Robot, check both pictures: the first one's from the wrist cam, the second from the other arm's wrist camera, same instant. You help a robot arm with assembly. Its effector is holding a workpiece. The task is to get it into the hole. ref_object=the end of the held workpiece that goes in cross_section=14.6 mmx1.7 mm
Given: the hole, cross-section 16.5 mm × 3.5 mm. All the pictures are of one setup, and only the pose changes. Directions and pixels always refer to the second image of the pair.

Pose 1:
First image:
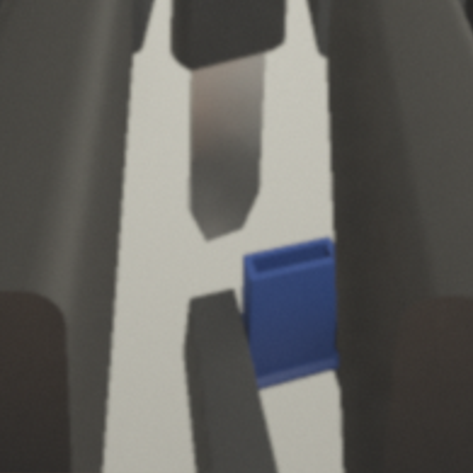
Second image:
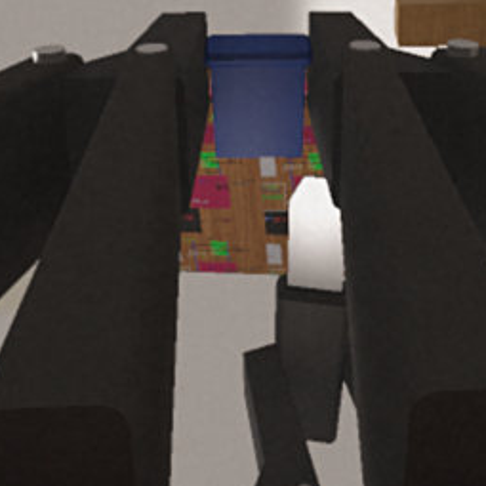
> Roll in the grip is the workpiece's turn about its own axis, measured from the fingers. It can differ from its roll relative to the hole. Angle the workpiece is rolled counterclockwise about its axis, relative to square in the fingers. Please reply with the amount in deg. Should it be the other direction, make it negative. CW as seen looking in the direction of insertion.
25
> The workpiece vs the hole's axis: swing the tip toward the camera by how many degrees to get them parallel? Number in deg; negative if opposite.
0
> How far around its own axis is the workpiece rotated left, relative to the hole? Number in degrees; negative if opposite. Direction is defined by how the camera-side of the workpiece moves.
10
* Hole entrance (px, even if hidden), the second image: (259, 147)
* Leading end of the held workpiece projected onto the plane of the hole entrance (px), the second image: (323, 146)

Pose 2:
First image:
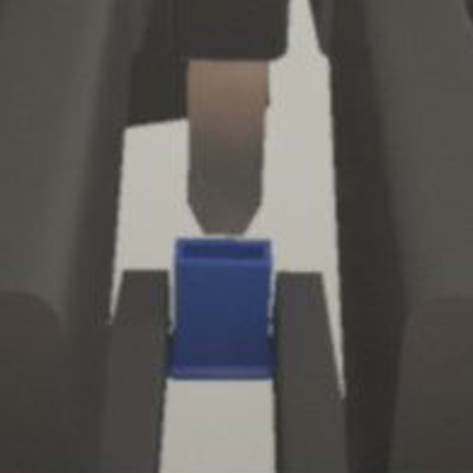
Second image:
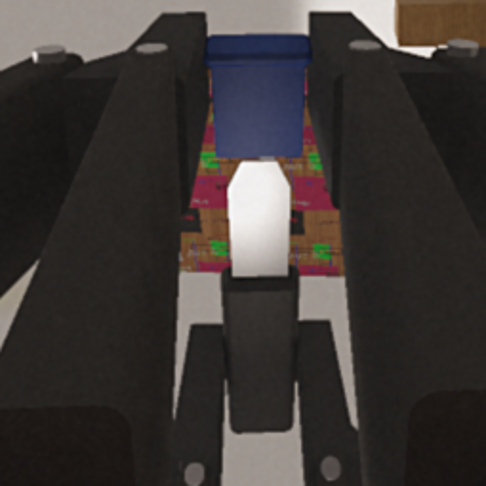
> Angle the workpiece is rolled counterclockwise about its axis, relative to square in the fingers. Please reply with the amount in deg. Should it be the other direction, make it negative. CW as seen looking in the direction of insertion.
0
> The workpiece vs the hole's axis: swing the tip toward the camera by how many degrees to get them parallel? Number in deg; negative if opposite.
0
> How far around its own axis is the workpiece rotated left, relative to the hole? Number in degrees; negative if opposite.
0
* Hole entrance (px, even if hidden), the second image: (259, 147)
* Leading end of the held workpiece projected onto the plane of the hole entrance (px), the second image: (259, 147)
